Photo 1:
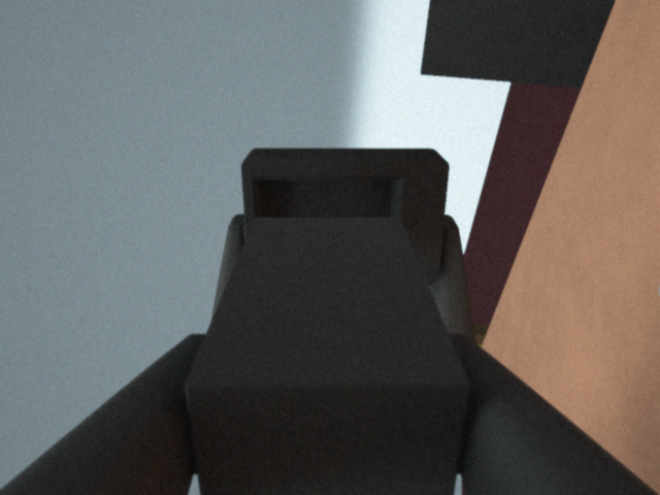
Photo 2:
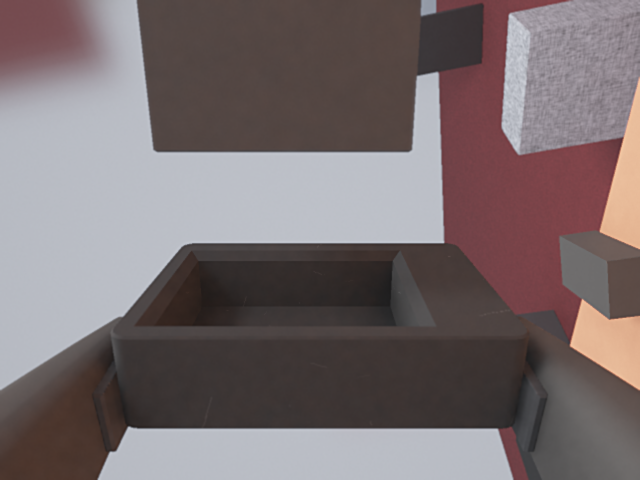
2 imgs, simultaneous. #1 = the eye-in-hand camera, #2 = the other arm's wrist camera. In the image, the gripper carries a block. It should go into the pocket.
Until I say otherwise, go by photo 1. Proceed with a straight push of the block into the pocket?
Yes. It's lined up and straight, so guide it straight in.
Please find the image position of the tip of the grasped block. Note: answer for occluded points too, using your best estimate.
(327, 261)
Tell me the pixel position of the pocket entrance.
(327, 228)
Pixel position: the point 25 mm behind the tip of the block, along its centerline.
(327, 302)
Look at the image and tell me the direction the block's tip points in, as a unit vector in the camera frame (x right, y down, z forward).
[0.00, -0.38, 0.92]
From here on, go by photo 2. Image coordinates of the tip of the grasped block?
(288, 142)
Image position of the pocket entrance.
(291, 281)
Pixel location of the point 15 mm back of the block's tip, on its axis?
(286, 57)
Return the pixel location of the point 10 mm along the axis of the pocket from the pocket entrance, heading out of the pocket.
(290, 235)
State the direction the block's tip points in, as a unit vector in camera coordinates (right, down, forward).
[0.00, 0.95, 0.32]
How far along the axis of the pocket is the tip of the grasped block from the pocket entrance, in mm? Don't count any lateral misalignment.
28.7 mm
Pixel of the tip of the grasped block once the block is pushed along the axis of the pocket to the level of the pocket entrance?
(291, 281)
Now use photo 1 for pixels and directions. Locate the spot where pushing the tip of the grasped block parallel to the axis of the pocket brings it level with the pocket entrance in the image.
(327, 228)
